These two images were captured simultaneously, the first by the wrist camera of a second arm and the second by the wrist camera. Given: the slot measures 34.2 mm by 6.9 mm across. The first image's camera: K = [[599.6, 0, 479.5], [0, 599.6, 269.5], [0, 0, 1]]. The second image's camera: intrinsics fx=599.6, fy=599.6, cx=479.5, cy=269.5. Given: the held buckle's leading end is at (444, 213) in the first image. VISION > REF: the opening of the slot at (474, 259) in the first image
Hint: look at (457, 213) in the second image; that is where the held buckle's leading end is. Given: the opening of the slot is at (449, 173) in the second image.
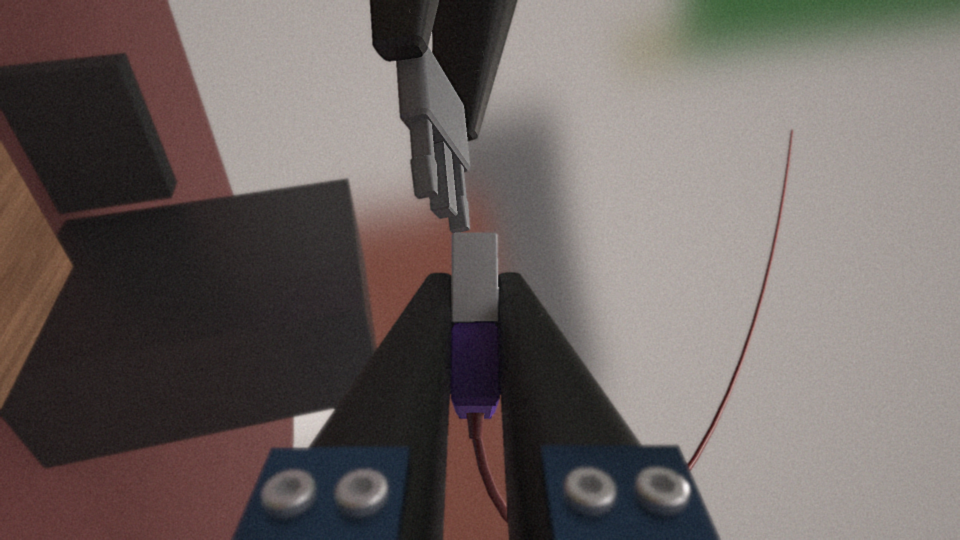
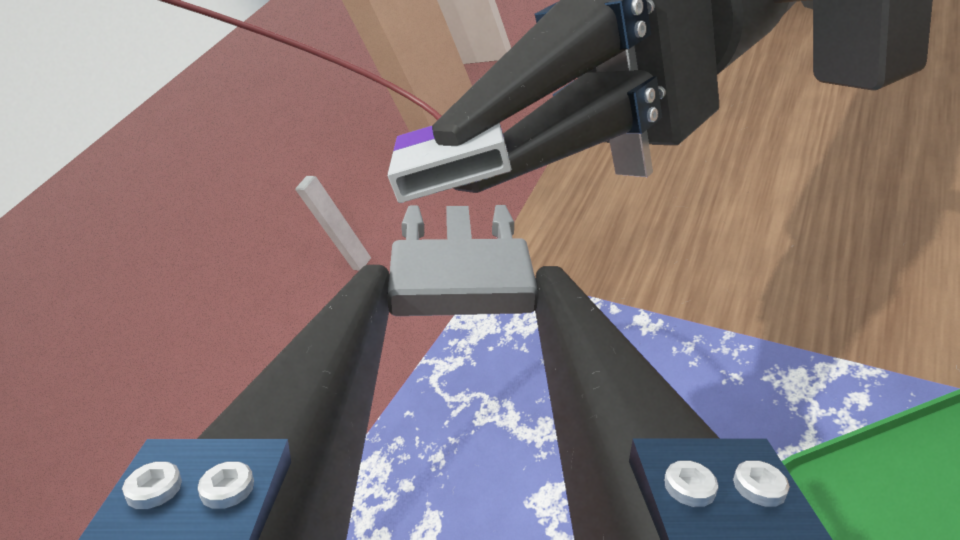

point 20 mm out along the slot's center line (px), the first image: (474, 190)
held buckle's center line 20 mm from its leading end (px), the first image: (438, 148)
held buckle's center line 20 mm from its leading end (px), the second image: (459, 249)
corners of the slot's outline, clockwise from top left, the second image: (394, 178), (498, 147), (504, 167), (402, 197)
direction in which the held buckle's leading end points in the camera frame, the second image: [-0.07, -0.58, 0.81]
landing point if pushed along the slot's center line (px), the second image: (456, 195)
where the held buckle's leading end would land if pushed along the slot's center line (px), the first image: (443, 259)

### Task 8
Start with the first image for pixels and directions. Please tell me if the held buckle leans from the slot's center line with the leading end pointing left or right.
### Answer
right

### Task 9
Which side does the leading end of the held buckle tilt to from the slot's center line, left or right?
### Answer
right

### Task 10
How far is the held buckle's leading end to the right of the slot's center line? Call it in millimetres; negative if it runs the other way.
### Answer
-8.1

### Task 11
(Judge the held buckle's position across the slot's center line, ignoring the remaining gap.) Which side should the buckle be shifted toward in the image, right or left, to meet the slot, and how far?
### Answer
Right, 8.1 mm

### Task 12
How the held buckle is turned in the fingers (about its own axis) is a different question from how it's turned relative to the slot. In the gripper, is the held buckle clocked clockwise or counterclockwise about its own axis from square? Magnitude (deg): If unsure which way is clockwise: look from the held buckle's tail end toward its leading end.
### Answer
0°

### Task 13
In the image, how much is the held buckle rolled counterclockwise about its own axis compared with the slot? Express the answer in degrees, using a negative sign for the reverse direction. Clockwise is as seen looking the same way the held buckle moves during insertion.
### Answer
-17

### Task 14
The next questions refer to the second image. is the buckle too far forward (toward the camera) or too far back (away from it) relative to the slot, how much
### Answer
too far back, 7.8 mm
